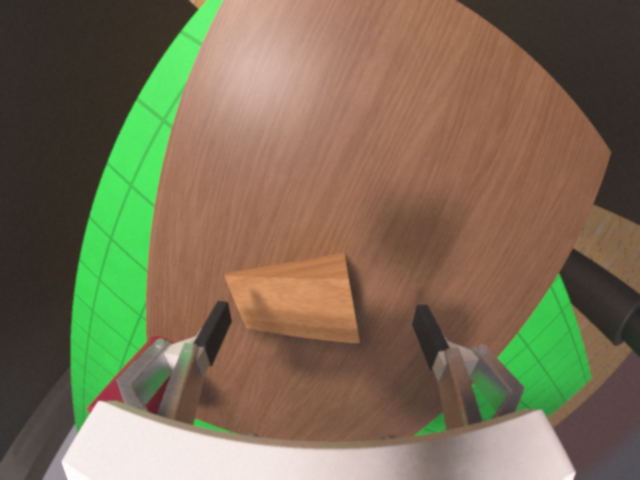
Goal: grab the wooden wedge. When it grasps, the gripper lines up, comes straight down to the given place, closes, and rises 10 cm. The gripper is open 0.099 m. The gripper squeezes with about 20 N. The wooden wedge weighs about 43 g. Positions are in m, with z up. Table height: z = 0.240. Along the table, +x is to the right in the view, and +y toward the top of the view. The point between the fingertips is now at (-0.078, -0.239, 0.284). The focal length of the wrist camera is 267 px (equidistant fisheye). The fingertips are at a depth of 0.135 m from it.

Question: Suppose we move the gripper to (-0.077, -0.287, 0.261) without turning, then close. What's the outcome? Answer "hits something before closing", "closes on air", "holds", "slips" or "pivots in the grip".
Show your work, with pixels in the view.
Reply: Open fingertips: (253, 345) and (393, 348)
Their height above the table: 0.021 m
Way in: clear.
Between the pads: nothing. They close 0.006 m to the side of it.
Answer: closes on air

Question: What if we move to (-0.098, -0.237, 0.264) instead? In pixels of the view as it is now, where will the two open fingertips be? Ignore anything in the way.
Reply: (210, 287) and (373, 292)

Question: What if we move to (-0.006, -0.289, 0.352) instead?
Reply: (367, 475) and (531, 436)
